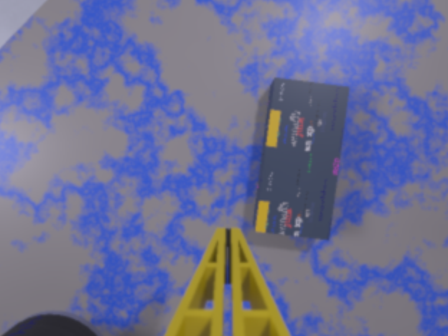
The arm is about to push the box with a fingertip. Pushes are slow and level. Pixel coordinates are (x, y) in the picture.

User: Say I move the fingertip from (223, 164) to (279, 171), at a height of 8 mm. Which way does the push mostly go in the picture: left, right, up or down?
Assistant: right

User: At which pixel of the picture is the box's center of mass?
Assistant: (298, 159)

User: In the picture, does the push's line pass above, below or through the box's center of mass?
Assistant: Below it

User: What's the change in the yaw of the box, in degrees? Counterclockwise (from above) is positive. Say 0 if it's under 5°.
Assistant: 16
